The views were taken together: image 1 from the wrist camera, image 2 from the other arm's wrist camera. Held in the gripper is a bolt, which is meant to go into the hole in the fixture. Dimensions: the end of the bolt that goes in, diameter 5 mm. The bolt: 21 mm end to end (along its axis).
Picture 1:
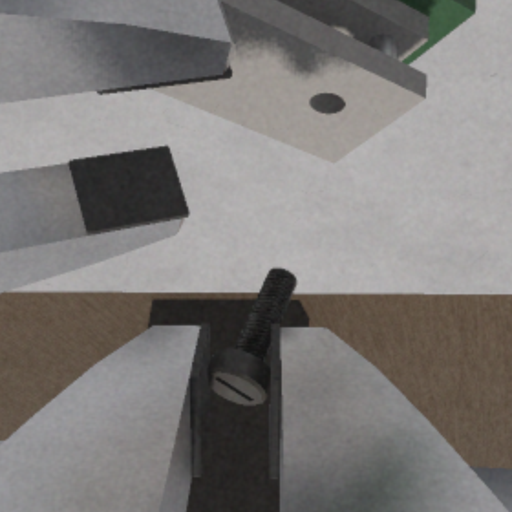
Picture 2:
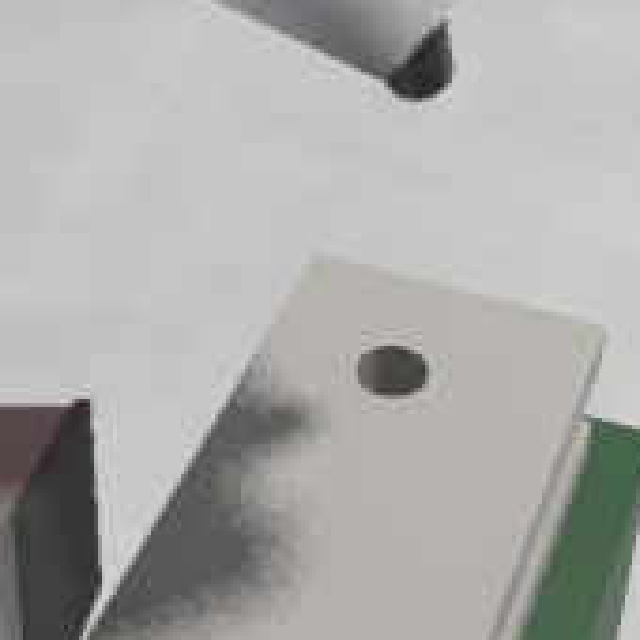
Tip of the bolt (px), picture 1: [283, 276]
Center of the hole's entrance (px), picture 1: [327, 103]
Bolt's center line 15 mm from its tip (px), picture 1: [248, 355]
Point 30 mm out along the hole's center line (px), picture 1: [312, 263]
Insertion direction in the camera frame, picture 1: [0.10, -0.92, 0.37]
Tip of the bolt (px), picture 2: [418, 74]
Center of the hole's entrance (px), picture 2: [392, 371]
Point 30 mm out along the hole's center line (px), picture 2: [405, 72]
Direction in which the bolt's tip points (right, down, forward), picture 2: [0.08, 0.51, 0.86]
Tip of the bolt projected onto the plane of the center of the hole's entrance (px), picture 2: [401, 408]
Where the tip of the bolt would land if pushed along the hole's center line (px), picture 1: [301, 101]
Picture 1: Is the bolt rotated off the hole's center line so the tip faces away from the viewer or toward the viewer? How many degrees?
12° away
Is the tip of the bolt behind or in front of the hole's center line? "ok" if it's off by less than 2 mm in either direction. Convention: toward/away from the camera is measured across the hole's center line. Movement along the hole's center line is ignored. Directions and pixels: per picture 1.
ok
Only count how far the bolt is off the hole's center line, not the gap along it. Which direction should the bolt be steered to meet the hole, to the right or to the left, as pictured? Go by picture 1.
It should be steered to the right.
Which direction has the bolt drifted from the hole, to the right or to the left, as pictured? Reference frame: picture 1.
It has drifted to the left.
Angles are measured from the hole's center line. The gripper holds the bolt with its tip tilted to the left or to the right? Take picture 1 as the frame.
The tip is tilted to the right.
